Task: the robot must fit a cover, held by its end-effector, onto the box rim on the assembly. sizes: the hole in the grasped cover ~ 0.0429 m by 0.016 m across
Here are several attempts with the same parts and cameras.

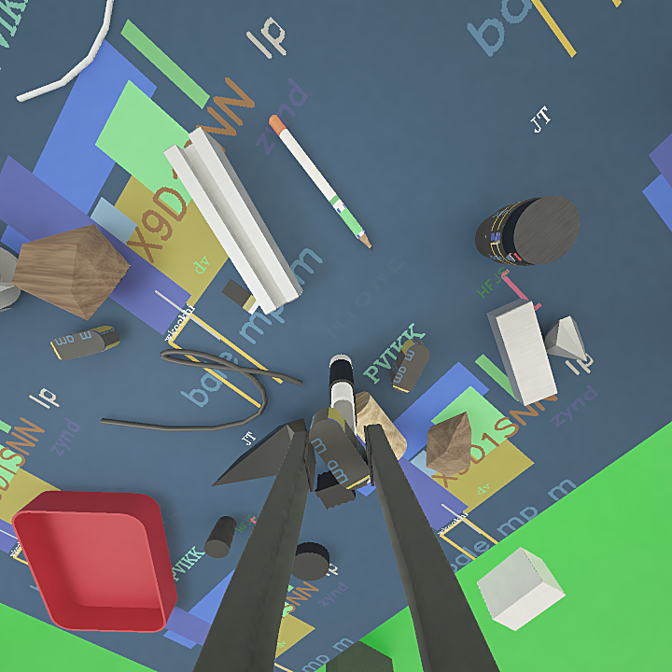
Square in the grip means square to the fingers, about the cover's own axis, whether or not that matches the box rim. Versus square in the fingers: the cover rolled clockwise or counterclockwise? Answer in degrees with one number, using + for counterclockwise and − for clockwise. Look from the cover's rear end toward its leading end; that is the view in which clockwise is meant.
26
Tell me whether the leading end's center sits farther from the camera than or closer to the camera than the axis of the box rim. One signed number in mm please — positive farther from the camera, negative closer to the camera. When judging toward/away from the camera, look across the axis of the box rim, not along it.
1
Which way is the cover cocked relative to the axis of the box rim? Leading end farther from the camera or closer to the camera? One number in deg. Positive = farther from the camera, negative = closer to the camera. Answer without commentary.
9
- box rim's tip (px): (344, 423)
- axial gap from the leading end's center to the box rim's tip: 15 mm

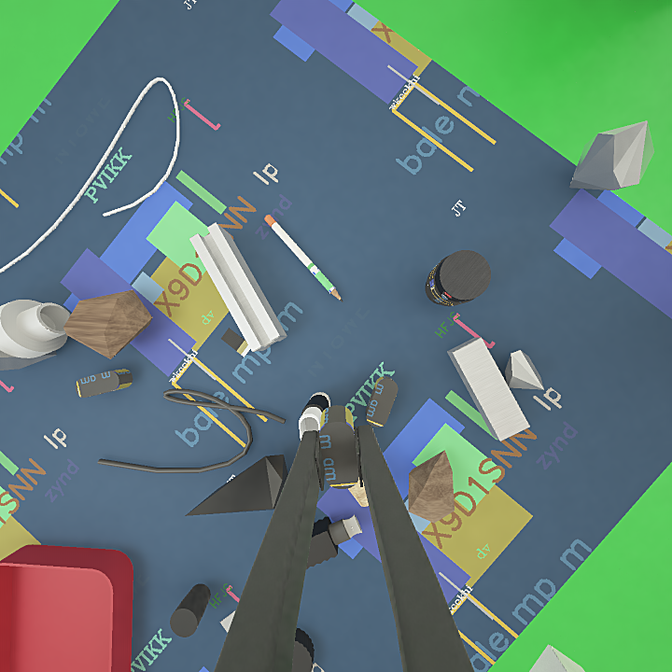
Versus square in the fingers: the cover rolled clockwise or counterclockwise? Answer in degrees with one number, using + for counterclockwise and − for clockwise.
0
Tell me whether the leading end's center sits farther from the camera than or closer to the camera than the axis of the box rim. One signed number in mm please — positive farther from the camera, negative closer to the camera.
-20
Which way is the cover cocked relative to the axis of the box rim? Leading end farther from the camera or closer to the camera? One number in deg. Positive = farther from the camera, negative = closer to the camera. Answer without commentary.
-16
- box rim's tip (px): (311, 442)
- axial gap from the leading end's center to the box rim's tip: 29 mm
